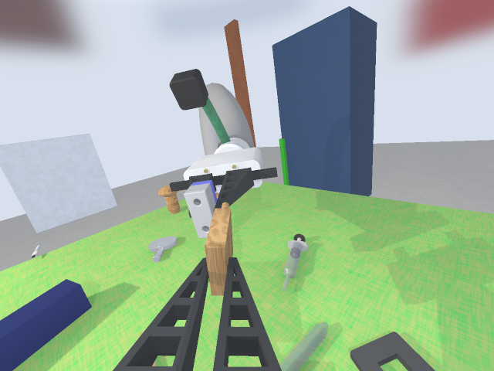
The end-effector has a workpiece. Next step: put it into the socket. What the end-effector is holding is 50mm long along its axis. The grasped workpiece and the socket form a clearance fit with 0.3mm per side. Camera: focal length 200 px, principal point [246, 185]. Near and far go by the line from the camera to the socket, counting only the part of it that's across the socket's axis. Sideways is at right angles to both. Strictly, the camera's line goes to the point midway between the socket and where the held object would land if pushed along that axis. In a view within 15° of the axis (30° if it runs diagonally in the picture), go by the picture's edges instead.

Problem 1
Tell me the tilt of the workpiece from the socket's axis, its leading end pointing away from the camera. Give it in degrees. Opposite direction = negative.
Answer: 0
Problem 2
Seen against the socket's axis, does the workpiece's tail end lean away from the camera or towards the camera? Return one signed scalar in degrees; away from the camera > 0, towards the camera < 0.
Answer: 0
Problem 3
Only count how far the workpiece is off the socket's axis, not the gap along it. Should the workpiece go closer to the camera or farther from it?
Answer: Farther
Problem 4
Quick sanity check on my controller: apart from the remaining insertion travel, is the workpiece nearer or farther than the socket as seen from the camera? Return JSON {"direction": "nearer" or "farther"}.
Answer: {"direction": "nearer"}
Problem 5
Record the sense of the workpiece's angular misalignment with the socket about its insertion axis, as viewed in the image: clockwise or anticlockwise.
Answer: clockwise
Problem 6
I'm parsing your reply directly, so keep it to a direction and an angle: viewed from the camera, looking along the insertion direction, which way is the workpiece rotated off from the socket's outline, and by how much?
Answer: clockwise 10°
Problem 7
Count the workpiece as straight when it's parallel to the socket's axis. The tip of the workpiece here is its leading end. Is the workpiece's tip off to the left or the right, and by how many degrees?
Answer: The left, 5°
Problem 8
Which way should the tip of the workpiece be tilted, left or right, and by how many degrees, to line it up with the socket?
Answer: Right, 5 degrees
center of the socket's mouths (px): [201, 216]
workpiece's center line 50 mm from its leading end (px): [217, 272]
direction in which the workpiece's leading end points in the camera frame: [0.01, -0.45, 0.89]
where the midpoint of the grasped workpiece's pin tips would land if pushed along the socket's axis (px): [227, 216]
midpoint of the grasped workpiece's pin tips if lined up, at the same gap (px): [200, 218]
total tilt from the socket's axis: 5°
